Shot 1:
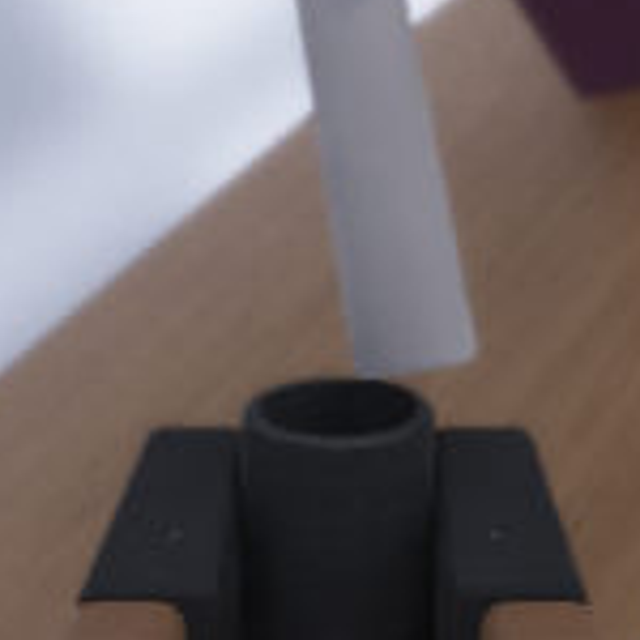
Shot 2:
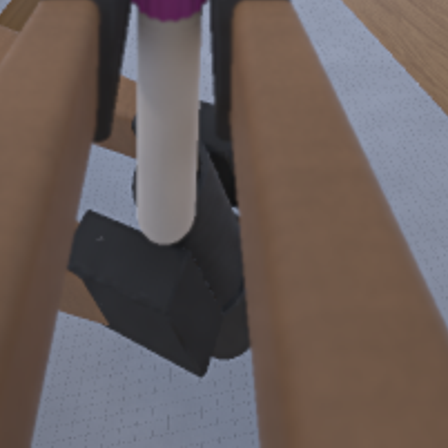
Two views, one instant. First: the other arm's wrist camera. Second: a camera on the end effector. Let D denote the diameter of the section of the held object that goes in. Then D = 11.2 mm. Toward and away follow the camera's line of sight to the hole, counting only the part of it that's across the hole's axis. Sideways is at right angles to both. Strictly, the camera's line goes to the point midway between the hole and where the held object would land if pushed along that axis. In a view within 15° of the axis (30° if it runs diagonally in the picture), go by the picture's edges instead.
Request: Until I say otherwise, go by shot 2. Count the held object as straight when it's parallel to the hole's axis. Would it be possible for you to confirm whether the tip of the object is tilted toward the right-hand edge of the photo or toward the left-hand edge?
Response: It is tilted toward the left-hand edge.
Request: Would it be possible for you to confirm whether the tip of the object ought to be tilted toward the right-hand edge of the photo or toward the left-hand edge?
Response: It ought to be tilted toward the right-hand edge.
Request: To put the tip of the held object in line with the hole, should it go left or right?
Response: right
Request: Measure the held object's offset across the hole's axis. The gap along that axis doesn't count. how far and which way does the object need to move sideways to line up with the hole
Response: 4 mm right
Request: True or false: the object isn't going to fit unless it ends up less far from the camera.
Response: False
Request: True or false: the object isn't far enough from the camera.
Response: True
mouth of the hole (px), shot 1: (338, 406)
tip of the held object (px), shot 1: (417, 370)
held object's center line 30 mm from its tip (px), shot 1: (360, 51)
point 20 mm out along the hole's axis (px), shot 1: (338, 174)
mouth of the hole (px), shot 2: (169, 171)
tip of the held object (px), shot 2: (166, 212)
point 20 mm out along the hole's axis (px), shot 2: (137, 103)
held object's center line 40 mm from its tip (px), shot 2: (169, 48)
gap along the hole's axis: 2 mm
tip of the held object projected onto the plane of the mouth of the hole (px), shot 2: (169, 218)
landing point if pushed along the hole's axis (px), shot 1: (417, 390)
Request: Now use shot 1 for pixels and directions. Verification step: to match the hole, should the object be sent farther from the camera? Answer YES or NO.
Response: NO
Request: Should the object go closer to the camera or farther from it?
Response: Closer
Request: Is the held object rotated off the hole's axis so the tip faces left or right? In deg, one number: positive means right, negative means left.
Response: 10
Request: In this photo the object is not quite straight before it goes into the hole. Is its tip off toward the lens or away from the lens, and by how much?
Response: Toward the lens, 17°
